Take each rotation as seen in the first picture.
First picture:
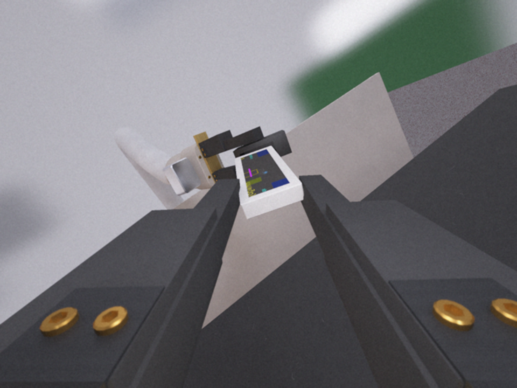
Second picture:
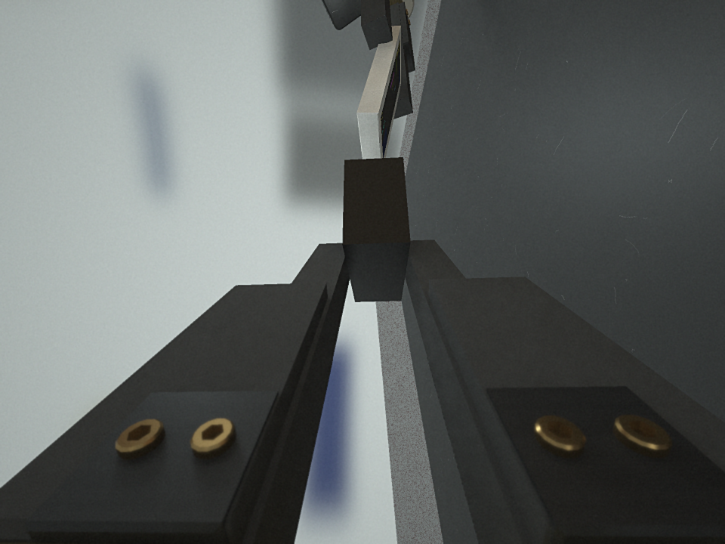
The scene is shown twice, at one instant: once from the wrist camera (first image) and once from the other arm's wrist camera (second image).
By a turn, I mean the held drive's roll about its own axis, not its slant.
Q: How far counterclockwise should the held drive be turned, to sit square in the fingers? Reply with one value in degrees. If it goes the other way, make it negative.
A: -14

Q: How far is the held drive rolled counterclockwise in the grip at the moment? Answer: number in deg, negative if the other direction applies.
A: +14
